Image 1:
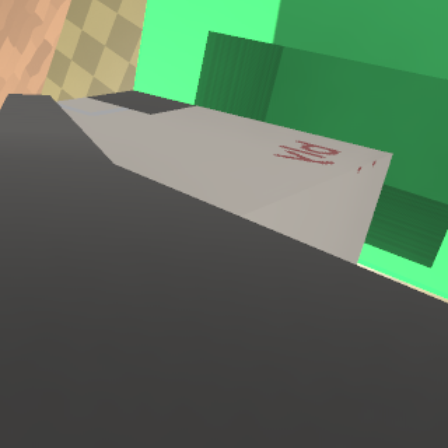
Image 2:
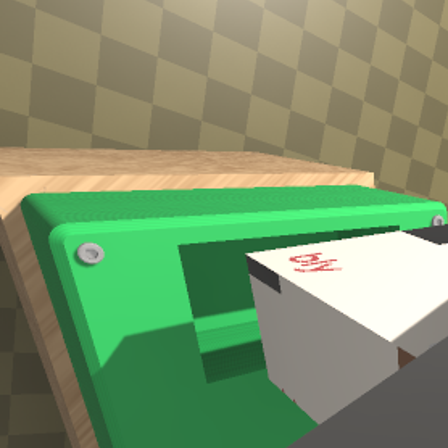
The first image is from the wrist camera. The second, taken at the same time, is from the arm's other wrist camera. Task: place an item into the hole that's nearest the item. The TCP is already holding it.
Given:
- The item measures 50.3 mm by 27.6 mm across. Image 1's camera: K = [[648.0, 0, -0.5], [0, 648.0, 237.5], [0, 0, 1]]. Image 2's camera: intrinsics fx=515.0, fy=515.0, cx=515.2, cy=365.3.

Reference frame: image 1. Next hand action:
Twist the item 2° clockwise, as seen from its back end. Shift the item 0.003 m up in the image and 0.006 m toward the camera. Then push it straight in.
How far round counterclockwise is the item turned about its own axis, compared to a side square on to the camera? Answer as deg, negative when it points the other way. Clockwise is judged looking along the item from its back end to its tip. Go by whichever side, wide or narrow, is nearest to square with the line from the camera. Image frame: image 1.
-35
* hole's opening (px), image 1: [311, 140]
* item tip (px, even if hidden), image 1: [230, 188]
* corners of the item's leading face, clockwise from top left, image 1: [137, 93], [388, 156], [341, 302], [120, 211]
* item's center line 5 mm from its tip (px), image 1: [216, 193]
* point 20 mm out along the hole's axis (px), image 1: [261, 159]
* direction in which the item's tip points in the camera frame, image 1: [0.75, -0.23, 0.62]
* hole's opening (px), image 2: [311, 297]
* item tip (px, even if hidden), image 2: [365, 294]
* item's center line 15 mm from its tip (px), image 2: [402, 313]
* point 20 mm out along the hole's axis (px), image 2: [349, 317]
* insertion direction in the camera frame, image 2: [-0.71, -0.33, 0.62]
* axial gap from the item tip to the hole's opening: 0.023 m
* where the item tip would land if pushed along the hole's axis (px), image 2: [319, 273]
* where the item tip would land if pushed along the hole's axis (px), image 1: [289, 164]
